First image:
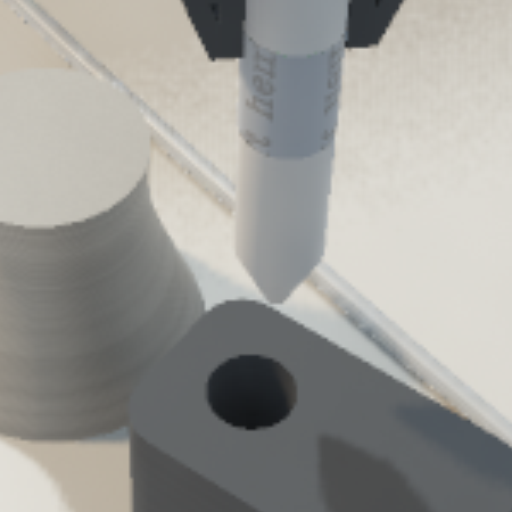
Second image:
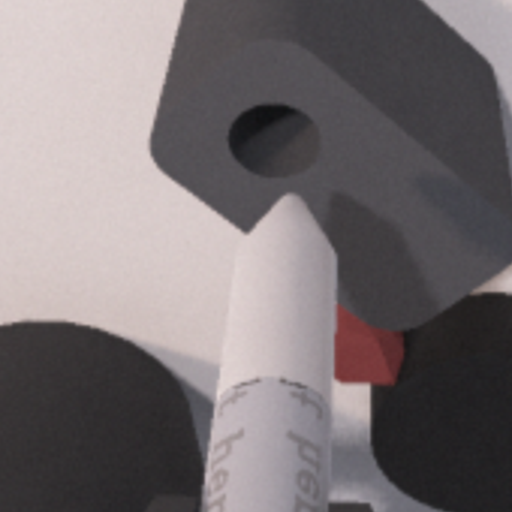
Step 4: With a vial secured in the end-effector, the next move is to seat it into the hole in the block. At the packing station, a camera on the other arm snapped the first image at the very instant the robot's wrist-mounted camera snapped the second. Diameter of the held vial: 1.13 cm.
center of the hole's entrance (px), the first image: (251,391)
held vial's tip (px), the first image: (275,295)
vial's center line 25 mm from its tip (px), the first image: (284,163)
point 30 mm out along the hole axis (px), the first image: (259,247)
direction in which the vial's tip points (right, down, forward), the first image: [-0.05, 0.60, 0.80]
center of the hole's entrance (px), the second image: (274,141)
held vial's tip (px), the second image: (291,203)
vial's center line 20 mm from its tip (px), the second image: (280,327)
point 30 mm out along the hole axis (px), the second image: (256,306)
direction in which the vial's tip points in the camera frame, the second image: [0.06, -0.56, 0.83]
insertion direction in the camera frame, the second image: [0.06, -0.56, 0.83]
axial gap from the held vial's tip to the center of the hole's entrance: 0.0161 m
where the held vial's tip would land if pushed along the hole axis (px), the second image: (298,122)
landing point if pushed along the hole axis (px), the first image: (271,370)

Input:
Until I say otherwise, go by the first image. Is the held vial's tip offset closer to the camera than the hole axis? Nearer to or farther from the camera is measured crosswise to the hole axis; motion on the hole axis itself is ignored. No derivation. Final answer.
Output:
no

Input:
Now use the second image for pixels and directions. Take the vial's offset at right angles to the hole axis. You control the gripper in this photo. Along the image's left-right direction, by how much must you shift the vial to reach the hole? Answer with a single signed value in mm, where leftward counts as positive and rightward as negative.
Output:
+2.8 mm
